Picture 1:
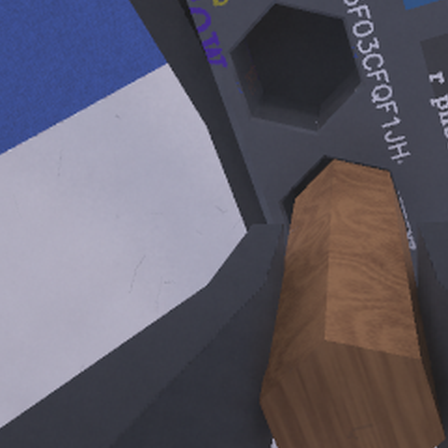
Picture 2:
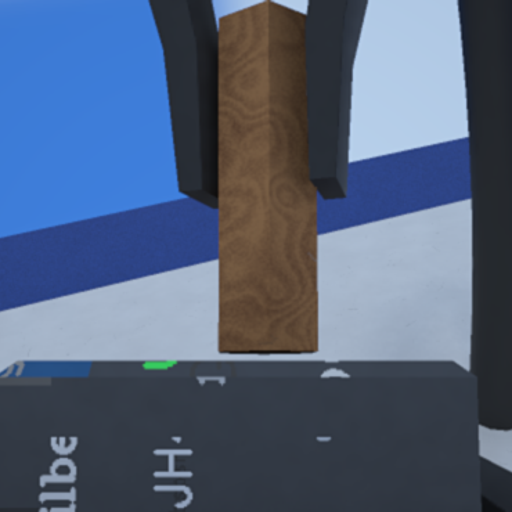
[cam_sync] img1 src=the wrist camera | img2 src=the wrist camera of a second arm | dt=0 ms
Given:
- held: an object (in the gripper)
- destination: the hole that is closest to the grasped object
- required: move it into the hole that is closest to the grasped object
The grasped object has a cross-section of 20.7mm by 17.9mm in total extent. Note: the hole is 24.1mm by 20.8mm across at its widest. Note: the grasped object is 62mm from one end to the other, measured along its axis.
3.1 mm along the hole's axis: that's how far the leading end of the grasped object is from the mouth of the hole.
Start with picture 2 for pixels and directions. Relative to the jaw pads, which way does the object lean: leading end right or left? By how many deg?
0°
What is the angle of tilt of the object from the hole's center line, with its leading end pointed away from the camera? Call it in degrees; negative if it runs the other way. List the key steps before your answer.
Leading end at x=266, y=352
50 mm back along its center line: x=265, y=95
If it were straight, that would be at x=265, y=95
The difference has a component of 0.0 px farther from the camera
At about 2.51 px/mm, that's 0.0 / 2.51 = 0.0 mm
Its back end leans asin(0.0 / 50) = 0° that way
=> 0
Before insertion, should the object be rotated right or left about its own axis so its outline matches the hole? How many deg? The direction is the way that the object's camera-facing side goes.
0°
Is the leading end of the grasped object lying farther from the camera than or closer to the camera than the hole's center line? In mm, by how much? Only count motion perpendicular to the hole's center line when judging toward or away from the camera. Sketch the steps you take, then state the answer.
Picture 2: leading end at x=266, y=352, hole at x=275, y=369
Picture 1: leading end at x=350, y=210, hole at x=344, y=216
Let g be the gap along the axis, d the offset away from picture 2's camera, and s the offset to the right in picture 2
s ≈ -1.7 mm
In picture 2 it looks 3.1 mm out along the axis: 1.0 g - 0.01 d = 3.1
In picture 1 it looks -1.0 mm out along the axis: 0.37 g + 0.9 d + 0.22 s = -1.0
Solving: g = 3.1 mm, d = -2.0 mm
=> closer, 2.0 mm
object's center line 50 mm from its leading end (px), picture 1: x=352, y=357
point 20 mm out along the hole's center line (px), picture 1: x=343, y=261
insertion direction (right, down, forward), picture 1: [0.00, -0.32, 0.95]
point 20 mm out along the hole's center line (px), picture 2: x=275, y=265
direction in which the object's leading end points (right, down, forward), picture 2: [0.00, 1.00, -0.08]
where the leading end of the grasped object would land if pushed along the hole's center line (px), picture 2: x=266, y=368
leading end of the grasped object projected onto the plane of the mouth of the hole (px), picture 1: x=350, y=204
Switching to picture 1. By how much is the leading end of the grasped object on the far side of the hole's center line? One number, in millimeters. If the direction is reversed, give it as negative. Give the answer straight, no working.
-2.3
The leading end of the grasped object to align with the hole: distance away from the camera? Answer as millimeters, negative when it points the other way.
+2.3
